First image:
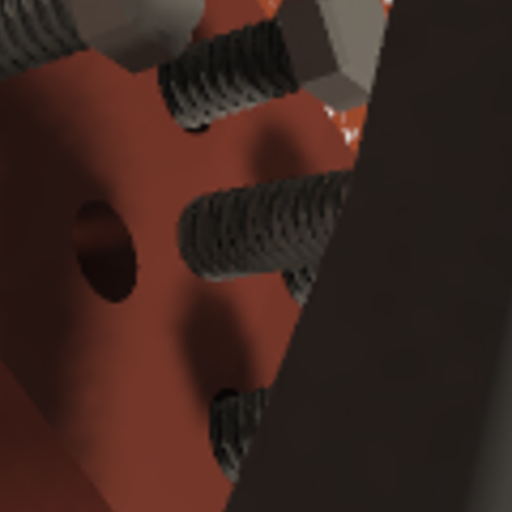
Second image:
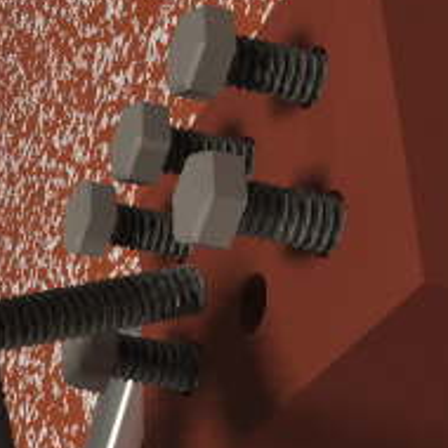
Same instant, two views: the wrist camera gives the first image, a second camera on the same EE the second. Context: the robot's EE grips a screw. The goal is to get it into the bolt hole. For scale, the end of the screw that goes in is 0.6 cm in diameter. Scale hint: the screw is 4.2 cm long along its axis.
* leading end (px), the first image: (208, 237)
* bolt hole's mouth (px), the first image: (106, 251)
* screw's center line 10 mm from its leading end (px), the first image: (310, 220)
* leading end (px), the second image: (195, 288)
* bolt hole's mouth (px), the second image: (252, 303)
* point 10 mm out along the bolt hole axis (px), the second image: (170, 287)
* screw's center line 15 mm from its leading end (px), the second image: (71, 312)
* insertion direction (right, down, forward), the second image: [0.97, 0.19, 0.17]
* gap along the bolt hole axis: 8 mm
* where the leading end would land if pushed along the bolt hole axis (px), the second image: (257, 300)
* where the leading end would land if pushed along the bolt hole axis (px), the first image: (114, 268)
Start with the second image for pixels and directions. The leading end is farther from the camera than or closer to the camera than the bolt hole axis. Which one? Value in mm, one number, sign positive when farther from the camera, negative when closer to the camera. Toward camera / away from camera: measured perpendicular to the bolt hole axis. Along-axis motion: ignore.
-1
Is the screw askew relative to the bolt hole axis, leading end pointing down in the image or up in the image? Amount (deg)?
19° up
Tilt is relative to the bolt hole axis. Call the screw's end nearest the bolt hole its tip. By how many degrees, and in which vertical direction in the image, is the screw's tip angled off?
19° up
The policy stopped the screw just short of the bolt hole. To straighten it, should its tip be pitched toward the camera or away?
Its tip should be pitched toward the camera.
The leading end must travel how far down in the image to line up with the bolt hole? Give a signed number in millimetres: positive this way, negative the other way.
0
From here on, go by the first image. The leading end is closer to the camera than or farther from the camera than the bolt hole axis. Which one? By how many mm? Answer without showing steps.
0 mm
